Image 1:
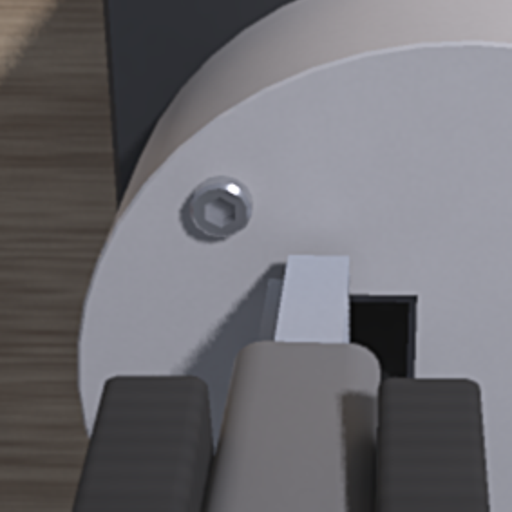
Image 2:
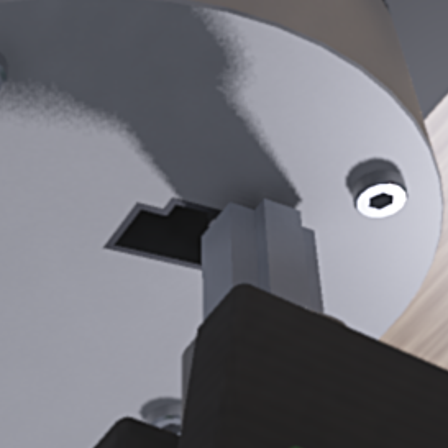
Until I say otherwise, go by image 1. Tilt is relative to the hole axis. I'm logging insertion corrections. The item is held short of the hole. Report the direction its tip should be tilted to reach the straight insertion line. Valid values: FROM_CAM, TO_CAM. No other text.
FROM_CAM
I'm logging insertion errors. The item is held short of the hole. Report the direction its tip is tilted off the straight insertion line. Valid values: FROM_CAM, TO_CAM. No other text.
TO_CAM
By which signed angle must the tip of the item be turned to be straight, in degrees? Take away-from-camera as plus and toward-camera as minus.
+4°
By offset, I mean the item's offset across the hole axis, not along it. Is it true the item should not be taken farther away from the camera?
No
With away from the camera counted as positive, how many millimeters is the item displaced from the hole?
-7.6 mm
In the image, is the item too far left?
Yes
